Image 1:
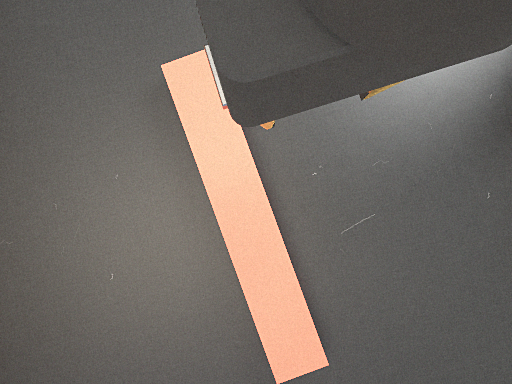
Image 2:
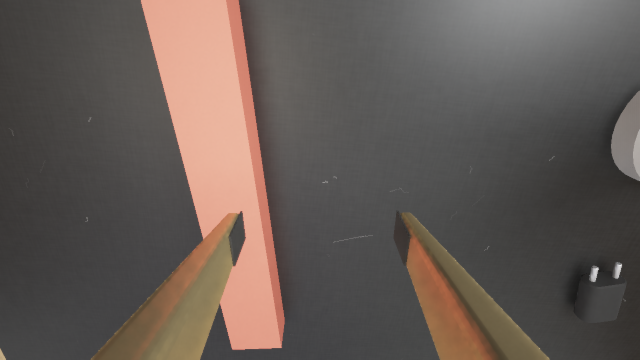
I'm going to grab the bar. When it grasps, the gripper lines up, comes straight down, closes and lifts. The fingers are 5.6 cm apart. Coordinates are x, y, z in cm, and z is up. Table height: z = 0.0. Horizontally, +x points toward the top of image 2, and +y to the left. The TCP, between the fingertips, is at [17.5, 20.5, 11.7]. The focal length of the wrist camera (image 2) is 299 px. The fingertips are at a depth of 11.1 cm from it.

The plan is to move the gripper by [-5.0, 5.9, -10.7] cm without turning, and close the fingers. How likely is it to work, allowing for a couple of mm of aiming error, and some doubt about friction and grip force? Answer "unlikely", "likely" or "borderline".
borderline

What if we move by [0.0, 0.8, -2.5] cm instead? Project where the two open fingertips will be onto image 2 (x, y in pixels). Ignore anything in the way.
[238, 194] and [363, 194]

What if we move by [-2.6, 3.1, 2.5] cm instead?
[142, 332] and [310, 331]
